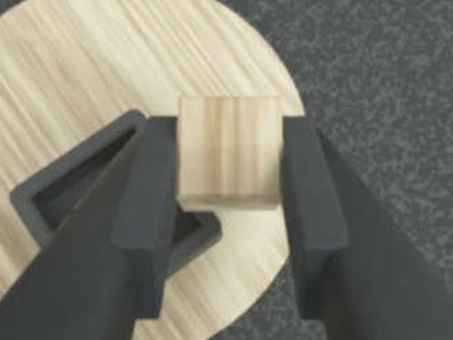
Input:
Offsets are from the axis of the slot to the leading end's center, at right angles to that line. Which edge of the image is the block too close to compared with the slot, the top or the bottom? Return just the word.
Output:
top

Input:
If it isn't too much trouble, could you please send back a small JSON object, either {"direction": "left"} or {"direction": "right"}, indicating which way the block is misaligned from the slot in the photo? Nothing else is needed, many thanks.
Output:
{"direction": "right"}

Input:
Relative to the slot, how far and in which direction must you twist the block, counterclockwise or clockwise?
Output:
Twist it 35.9° counterclockwise.

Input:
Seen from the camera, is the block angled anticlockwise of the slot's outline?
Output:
No

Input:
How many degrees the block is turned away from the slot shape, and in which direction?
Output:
35.9° clockwise
